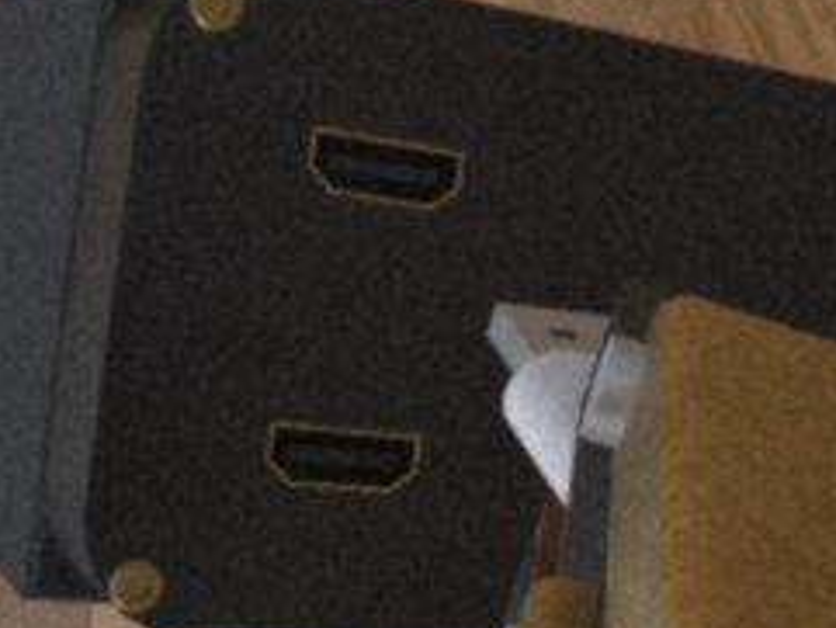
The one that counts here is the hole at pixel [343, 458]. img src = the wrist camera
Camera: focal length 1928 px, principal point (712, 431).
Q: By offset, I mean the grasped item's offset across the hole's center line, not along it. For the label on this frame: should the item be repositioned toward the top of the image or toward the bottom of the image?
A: Bottom
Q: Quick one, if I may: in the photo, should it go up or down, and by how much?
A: Down, 16.9 mm
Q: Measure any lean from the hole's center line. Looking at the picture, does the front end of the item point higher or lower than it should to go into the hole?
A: higher
